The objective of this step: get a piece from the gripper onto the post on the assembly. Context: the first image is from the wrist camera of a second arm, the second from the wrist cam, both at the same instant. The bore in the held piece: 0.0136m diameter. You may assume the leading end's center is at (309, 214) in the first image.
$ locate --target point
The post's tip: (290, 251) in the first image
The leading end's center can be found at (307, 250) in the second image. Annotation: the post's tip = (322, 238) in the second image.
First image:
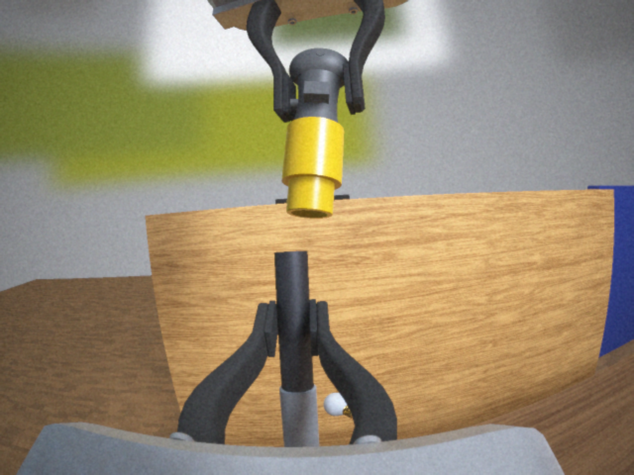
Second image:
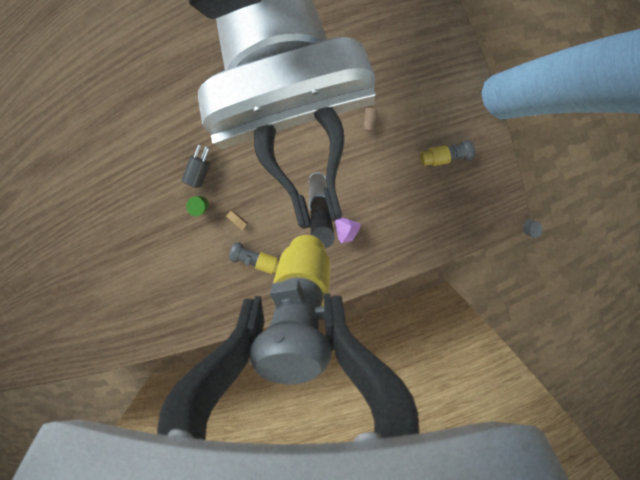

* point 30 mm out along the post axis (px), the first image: (288, 173)
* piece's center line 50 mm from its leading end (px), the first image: (317, 97)
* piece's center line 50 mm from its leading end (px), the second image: (295, 323)
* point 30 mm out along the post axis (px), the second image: (325, 266)
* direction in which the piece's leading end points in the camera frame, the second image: [0.06, -0.48, 0.88]
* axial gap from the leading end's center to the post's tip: 14 mm
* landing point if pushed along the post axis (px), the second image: (307, 238)
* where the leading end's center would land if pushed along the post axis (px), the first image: (310, 250)
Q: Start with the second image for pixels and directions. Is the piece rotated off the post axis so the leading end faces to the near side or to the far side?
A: near side
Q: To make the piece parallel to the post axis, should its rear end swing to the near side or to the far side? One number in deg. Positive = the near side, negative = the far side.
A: 5.4
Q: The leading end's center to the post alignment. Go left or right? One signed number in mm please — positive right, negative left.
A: 8
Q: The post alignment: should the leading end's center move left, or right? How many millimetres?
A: right, 8 mm
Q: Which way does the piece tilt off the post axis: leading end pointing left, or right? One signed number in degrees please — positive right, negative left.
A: 5.1
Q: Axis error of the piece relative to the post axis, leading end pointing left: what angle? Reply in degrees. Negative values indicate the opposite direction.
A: -5.1
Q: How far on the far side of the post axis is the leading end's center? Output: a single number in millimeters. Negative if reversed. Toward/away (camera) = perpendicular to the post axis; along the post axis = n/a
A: 0
